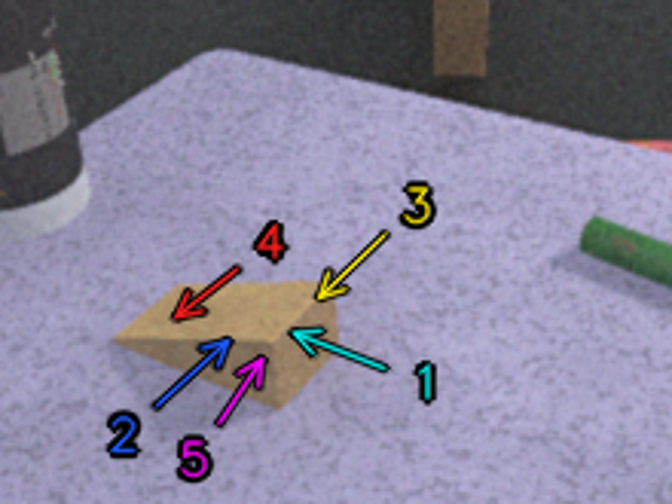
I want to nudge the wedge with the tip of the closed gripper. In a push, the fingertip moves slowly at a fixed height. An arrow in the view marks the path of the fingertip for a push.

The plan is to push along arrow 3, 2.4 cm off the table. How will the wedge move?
It slides, and turns clockwise by about 10° (seen from above).
